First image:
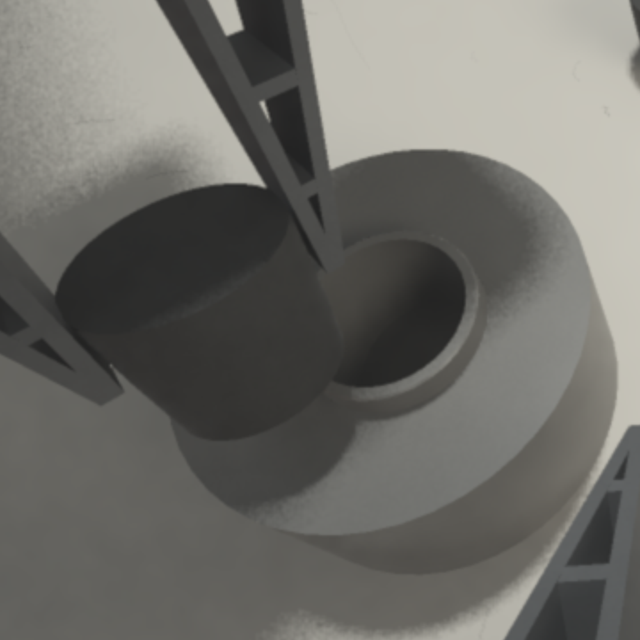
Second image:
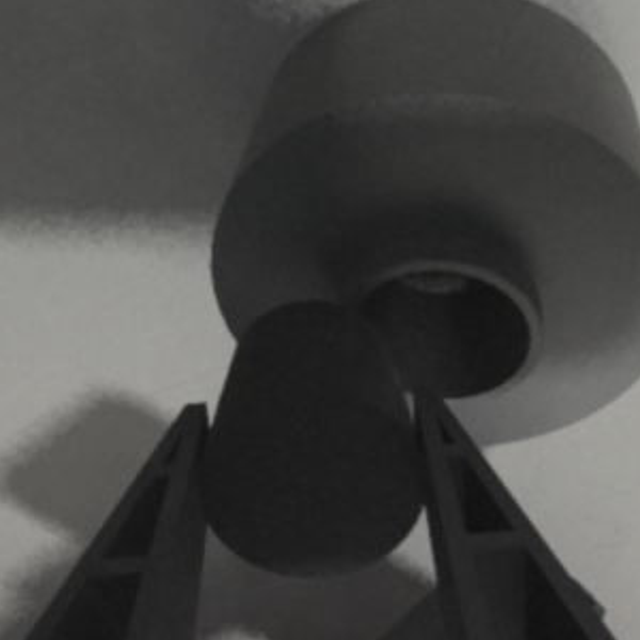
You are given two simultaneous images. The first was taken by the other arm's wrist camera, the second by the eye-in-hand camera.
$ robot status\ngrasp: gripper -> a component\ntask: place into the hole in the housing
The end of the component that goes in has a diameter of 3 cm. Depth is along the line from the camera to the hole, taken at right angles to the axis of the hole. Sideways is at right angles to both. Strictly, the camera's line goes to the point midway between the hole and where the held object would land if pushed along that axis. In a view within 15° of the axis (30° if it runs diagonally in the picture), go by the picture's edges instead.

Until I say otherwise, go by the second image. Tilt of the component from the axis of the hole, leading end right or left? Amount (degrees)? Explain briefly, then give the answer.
Leading end at [312, 371]
20 mm back along its center line: [312, 448]
If it were straight, that would be at [292, 471]
The difference has a component of 18.1 px right
At about 6.69 px/mm, that's 18.1 / 6.69 = 2.7 mm
Its back end leans asin(2.7 / 20) = 8° that way, so its leading end points left
=> left, 8 degrees
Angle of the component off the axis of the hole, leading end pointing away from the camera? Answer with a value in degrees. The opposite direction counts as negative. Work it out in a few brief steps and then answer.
Leading end at [312, 371]
20 mm back along its center line: [312, 448]
If it were straight, that would be at [292, 471]
The difference has a component of 21.3 px toward the camera
At about 4.25 px/mm, that's 21.3 / 4.25 = 5.0 mm
Its back end leans asin(5.0 / 20) = 14° that way, so its leading end points away from the camera
=> 14
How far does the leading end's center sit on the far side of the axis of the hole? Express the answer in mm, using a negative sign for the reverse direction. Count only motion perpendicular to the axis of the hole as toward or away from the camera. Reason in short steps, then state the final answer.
The second image: leading end at [312, 371], hole at [439, 338]
The first image: leading end at [261, 370], hole at [384, 309]
Let g be the gap along the axis, d the offset away from the second image's camera, and s the offset to the right in the second image
s ≈ -21.0 mm
In the second image it looks 6.9 mm out along the axis: 0.71 g + 0.7 d + 0.07 s = 6.9
In the first image it looks 4.4 mm out along the axis: 0.57 g - 0.82 d - 0.09 s = 4.4
Solving: g = 8.8 mm, d = 3.0 mm
=> 3.0
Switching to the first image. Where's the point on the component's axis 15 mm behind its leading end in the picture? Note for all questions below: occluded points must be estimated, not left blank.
[220, 312]
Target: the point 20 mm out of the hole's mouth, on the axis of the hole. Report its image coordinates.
[340, 258]
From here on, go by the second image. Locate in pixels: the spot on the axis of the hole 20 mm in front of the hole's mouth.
[436, 431]
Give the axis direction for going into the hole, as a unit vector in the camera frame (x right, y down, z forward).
[0.14, -0.54, 0.83]
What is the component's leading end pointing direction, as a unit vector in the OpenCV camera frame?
[-0.01, -0.33, 0.94]
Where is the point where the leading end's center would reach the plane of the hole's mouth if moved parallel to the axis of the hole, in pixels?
[319, 334]
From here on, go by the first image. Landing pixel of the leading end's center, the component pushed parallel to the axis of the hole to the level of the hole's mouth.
[285, 388]
